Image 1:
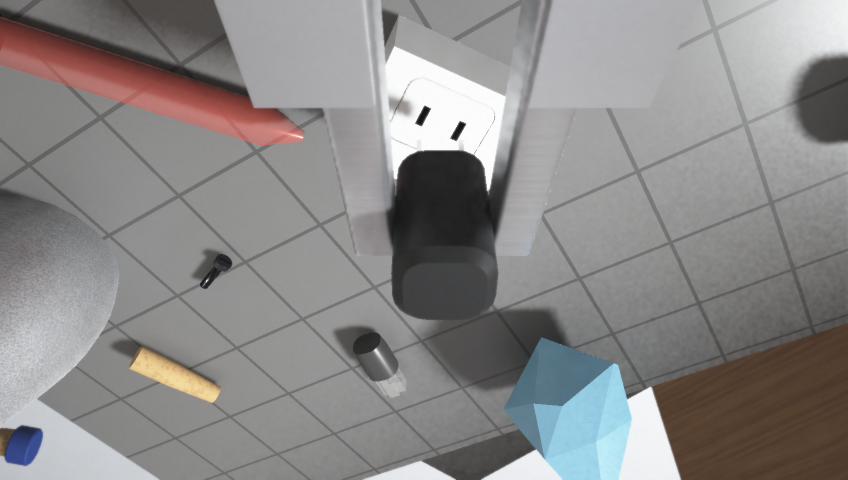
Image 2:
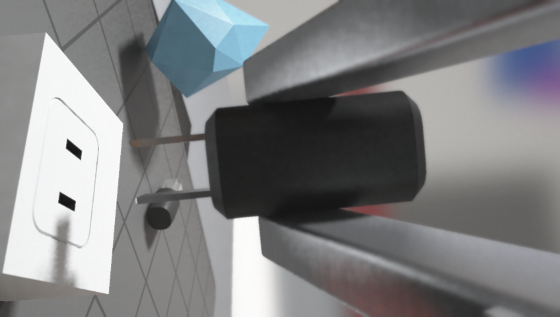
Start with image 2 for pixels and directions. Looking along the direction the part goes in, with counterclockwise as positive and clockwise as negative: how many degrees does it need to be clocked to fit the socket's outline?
-25.0°
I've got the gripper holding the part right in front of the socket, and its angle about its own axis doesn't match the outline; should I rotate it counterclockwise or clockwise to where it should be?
Rotate it 25.0° clockwise.
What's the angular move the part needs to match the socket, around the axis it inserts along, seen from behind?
25.0 degrees clockwise
